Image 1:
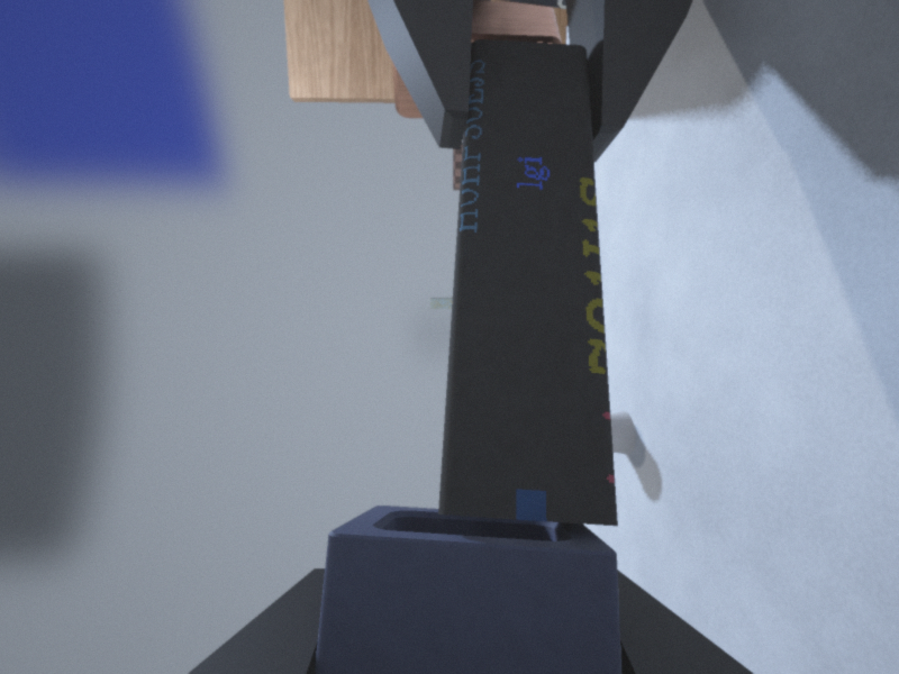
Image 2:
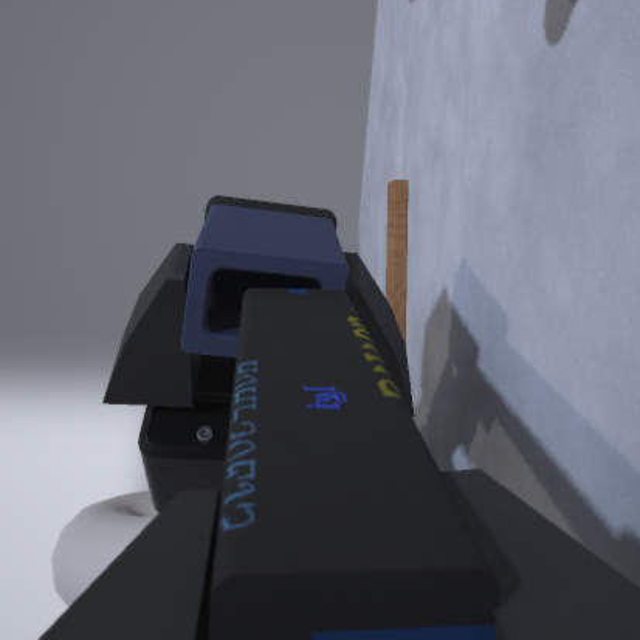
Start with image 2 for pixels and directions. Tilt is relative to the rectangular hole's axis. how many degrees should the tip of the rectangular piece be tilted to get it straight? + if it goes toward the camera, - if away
+7°

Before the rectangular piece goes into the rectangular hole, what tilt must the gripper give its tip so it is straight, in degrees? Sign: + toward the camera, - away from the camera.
+7°

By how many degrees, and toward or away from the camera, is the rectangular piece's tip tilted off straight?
7 degrees, away from the camera.

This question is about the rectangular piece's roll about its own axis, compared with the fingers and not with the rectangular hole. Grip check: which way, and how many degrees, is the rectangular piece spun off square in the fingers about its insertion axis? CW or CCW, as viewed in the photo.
CW 5°

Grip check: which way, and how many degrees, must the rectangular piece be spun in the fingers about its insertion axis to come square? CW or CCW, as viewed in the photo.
CCW 5°

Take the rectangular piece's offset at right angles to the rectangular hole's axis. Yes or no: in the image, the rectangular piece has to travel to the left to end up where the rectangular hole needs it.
Yes

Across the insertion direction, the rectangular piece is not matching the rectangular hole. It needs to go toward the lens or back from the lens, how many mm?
Toward the lens, 3 mm.

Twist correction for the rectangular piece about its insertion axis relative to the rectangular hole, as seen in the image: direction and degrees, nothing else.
clockwise 5°
